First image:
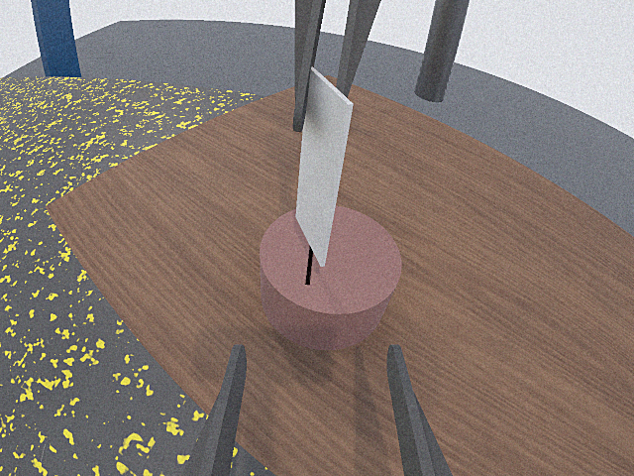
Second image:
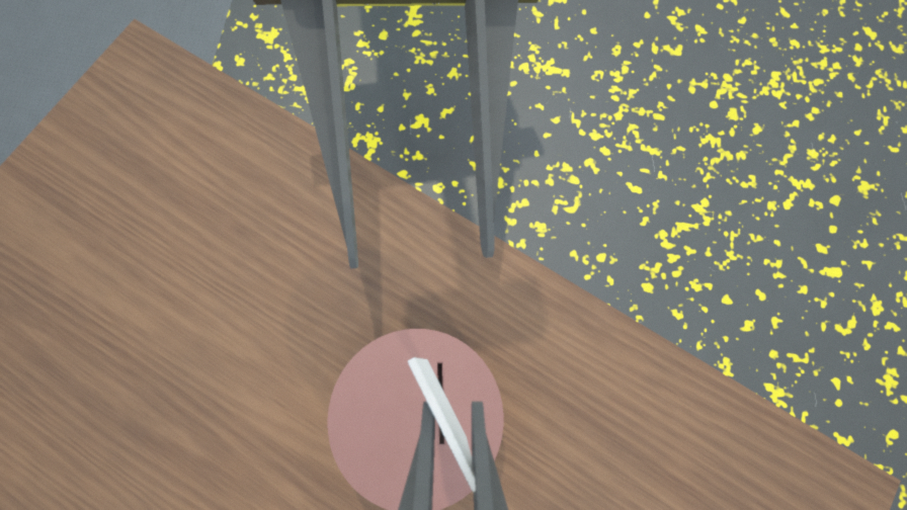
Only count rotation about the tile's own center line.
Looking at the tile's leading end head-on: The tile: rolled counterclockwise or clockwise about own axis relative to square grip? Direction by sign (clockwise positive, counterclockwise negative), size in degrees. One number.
27.9
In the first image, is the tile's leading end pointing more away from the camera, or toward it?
Away
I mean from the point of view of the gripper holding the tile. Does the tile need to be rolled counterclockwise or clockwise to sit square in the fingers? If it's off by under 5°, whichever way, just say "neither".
Clockwise
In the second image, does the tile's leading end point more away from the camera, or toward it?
Away
